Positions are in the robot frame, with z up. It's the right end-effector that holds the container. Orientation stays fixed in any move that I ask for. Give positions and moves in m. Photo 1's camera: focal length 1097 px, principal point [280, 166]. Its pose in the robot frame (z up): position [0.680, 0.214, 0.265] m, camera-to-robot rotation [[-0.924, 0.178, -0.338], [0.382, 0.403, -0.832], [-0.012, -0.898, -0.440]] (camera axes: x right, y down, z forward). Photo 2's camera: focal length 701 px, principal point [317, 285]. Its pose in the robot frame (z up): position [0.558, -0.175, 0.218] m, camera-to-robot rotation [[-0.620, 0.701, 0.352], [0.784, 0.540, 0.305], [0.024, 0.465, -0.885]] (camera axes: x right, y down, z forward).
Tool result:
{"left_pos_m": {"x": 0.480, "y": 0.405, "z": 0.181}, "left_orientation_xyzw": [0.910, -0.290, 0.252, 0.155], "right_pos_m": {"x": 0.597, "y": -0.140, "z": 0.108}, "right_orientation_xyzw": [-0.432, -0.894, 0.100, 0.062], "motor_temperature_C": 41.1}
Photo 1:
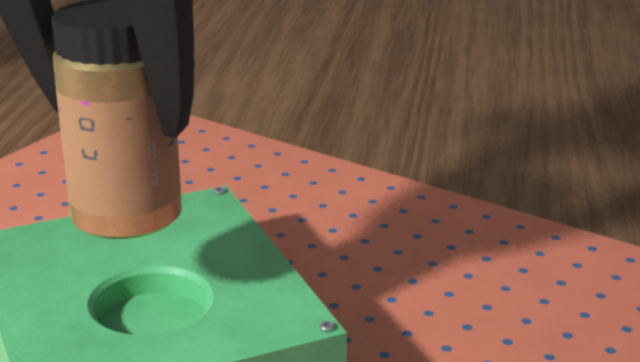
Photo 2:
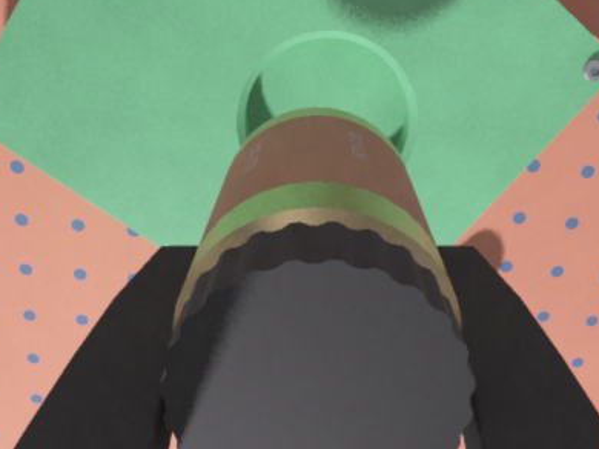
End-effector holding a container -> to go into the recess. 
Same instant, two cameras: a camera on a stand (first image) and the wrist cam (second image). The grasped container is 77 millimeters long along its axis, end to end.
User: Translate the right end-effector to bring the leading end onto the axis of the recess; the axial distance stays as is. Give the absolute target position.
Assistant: {"x": 0.590, "y": -0.141, "z": 0.108}
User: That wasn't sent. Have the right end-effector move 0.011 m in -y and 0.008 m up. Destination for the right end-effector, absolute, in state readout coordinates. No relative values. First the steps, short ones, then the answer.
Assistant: Now at {"x": 0.597, "y": -0.140, "z": 0.108}
Move by {"x": 0.000, "y": -0.011, "z": 0.008}
x: 0.597 + 0.000 = 0.597
y: -0.140 - 0.011 = -0.151
z: 0.108 + 0.008 = 0.116
So: {"x": 0.597, "y": -0.151, "z": 0.116}
